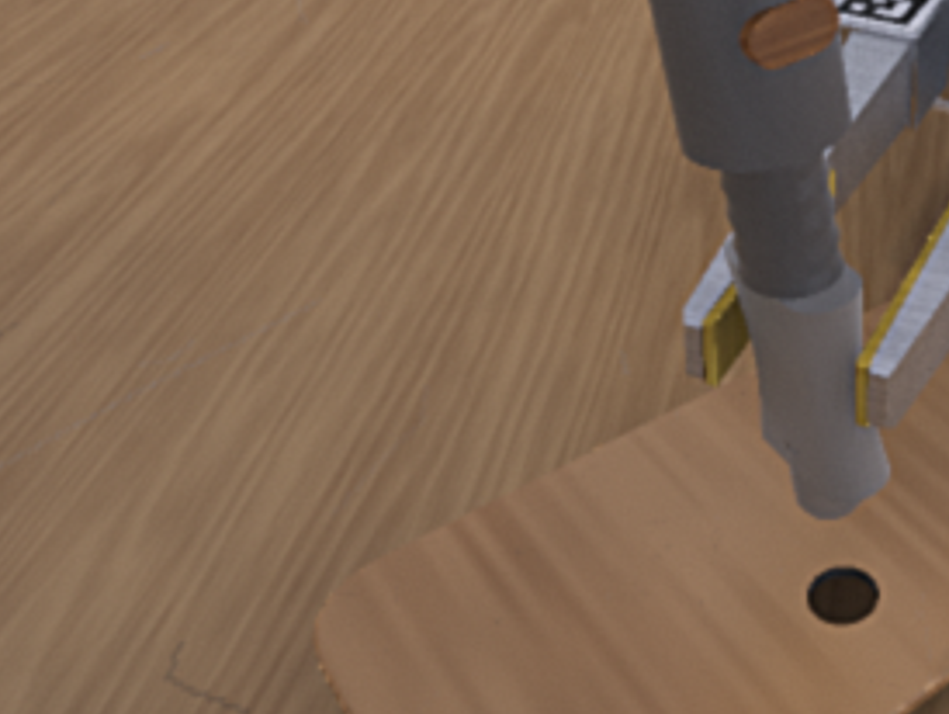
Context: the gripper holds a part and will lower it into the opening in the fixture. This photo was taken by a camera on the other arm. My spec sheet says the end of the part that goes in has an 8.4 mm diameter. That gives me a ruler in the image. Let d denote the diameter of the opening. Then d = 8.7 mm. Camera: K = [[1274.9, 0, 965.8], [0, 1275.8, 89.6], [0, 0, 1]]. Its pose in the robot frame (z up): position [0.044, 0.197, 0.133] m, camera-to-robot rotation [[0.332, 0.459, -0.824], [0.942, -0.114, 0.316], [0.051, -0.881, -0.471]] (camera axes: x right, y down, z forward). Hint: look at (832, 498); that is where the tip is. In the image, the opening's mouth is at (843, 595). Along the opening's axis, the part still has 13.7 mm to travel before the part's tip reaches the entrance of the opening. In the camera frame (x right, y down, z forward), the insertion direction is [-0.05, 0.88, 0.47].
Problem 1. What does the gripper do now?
Swing the part's rear end 8° right, pivoting on its tip. Move the part 1.3 mm right and 2.1 mm to the near side. Then guide it straight in.

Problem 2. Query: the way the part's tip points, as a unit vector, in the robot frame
[0.05, 0.12, -0.99]

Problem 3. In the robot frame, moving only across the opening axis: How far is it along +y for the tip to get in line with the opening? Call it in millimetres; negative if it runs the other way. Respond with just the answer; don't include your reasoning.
0.7

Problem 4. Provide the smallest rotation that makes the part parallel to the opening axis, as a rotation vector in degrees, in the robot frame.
[-7, 3, 0]
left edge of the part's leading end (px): (803, 501)
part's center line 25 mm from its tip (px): (801, 326)
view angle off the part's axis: 46°
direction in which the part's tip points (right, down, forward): [0.08, 0.88, 0.46]
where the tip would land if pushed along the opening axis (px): (832, 580)
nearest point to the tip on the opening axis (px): (843, 511)
